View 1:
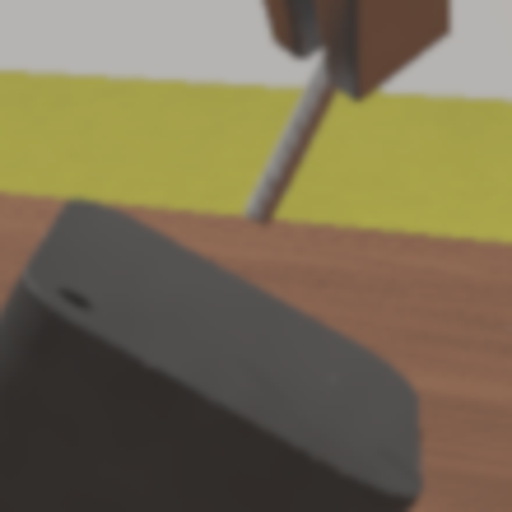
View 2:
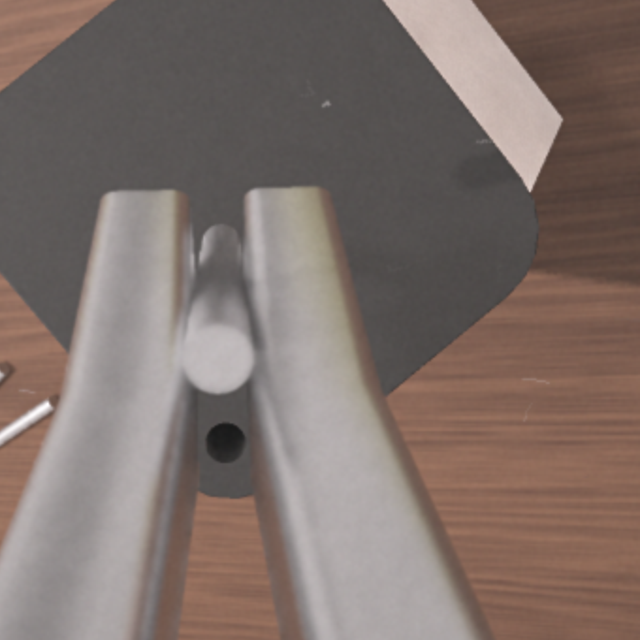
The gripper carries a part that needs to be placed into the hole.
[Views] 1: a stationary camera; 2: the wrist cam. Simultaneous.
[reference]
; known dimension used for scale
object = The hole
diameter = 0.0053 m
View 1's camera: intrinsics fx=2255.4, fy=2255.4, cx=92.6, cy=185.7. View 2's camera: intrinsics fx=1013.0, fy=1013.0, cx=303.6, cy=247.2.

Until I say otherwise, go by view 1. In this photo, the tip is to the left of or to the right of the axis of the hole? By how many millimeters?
right, 15.6 mm
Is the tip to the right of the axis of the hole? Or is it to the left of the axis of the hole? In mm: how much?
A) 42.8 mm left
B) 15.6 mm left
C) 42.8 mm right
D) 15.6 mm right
D
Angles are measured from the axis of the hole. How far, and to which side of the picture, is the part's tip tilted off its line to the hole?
3° to the right
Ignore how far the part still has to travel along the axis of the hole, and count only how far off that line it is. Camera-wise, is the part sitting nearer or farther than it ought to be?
farther
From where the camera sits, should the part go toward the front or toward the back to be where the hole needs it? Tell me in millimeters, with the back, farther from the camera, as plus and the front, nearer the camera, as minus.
-21.7 mm
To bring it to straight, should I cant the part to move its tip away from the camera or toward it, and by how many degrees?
Tip toward the camera, 4°
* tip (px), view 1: [257, 218]
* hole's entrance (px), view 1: [76, 299]
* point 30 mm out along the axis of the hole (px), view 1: [186, 103]
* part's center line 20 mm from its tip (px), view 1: [320, 91]
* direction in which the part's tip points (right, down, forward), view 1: [-0.41, 0.86, 0.31]
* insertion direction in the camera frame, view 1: [-0.47, 0.85, 0.25]
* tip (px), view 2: [221, 242]
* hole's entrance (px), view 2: [225, 442]
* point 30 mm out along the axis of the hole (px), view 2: [226, 513]
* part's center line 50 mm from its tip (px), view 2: [218, 345]
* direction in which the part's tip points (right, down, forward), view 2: [-0.08, -0.14, 0.99]
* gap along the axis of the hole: 16.5 mm
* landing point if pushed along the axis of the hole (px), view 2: [221, 237]
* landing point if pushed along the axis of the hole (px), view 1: [199, 317]
